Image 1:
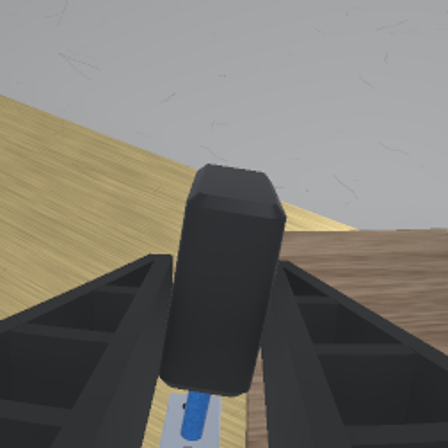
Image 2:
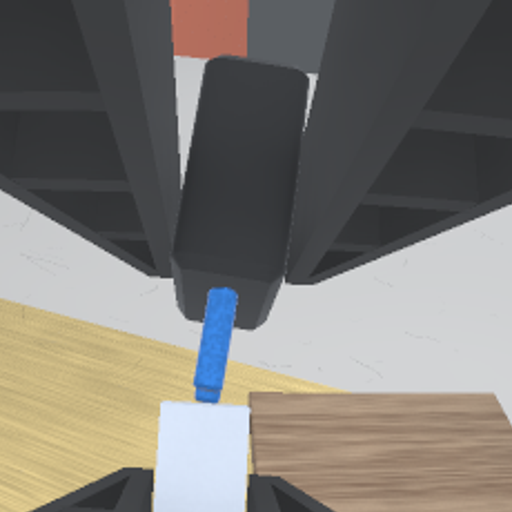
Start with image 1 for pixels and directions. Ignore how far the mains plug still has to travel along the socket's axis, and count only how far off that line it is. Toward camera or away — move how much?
2.6 mm toward the camera.

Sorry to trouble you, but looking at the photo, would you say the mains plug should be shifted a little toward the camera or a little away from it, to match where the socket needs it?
toward

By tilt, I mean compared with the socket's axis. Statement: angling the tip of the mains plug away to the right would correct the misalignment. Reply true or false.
true

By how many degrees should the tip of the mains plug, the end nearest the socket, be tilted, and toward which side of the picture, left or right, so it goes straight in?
7° to the right
